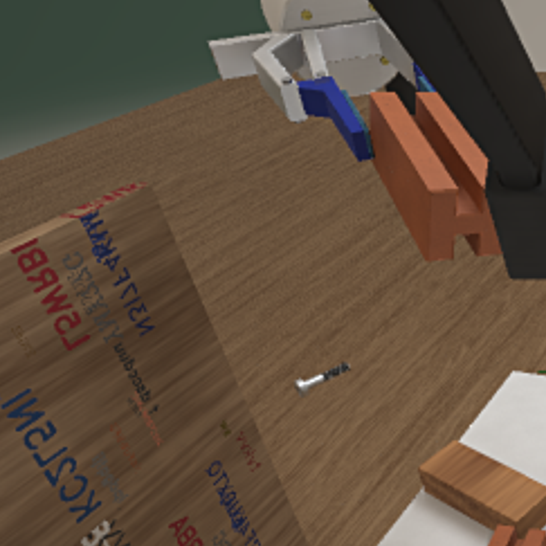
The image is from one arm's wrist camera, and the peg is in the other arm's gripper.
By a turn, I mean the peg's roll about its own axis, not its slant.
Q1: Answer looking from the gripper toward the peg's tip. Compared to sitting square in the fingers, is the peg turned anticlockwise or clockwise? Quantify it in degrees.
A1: 11° anticlockwise
